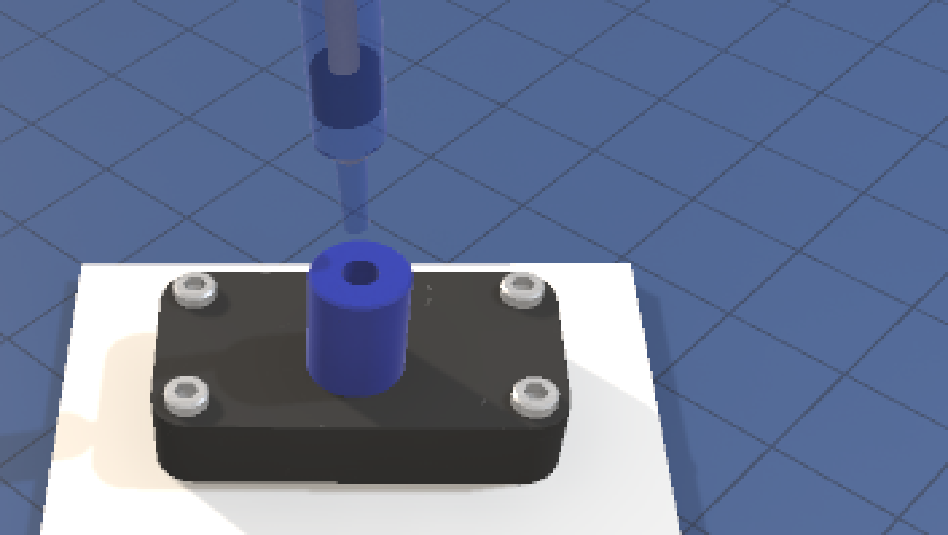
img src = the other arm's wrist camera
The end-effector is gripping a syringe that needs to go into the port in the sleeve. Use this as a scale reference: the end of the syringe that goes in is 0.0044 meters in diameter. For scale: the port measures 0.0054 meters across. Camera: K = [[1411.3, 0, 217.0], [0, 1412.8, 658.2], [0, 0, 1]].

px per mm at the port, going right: 7.1
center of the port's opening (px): (360,272)
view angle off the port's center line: 50°

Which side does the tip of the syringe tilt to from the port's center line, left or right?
right

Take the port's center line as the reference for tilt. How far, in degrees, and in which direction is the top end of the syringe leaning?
5° to the left

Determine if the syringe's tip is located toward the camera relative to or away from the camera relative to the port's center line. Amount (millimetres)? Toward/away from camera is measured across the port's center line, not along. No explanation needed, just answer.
away, 3 mm

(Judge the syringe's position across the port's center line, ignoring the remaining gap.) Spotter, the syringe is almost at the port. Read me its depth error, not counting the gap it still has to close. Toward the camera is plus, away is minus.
-3 mm
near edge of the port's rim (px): (359,285)
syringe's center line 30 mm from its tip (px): (342,35)
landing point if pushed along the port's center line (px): (354,259)

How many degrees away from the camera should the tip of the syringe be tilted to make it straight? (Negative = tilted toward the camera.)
-5°
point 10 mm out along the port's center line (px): (363,214)
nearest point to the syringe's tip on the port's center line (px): (362,238)
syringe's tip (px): (355,224)
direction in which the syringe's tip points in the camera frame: [0.14, 0.50, 0.85]
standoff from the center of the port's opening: 6 mm
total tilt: 7°
